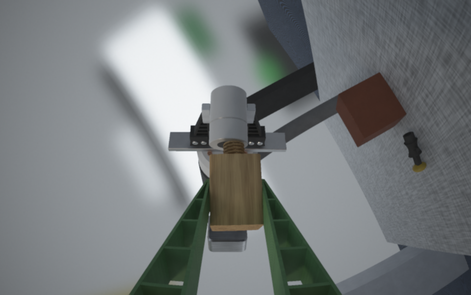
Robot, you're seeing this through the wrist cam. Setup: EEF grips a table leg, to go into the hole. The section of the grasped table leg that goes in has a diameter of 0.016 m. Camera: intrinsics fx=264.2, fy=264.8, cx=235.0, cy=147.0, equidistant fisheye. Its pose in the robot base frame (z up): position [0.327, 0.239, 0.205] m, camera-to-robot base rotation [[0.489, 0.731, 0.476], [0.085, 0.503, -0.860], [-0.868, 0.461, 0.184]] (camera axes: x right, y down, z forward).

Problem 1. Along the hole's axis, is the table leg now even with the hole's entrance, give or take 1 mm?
Yes
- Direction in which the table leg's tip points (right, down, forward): [-0.03, -0.91, 0.40]
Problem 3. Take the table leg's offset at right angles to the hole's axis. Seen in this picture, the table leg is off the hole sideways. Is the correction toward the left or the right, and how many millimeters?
Toward the left, 3.9 mm
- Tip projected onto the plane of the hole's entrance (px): (233, 143)
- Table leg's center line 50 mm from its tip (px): (235, 212)
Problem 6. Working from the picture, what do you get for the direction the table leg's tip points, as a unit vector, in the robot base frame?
[-0.49, -0.81, -0.32]
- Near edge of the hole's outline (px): (228, 141)
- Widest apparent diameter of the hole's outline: 23 px
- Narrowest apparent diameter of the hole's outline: 7 px
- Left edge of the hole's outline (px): (217, 145)
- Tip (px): (233, 144)
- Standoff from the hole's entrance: 0.9 mm
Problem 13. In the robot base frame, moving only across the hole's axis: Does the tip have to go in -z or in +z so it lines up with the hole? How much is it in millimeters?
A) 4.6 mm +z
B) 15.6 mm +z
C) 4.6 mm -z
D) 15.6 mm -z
A
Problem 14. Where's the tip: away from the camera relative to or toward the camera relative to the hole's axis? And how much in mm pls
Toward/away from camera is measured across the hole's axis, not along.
Hard to tell from this view: probably between 10.0 mm toward and 0.0 mm. A closer look or another angle would help.
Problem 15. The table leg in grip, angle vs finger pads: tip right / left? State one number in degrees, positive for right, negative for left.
-2
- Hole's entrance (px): (228, 145)
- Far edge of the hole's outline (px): (228, 148)
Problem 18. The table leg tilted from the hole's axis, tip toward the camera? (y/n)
No
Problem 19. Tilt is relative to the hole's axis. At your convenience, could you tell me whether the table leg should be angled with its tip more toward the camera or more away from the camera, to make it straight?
Toward
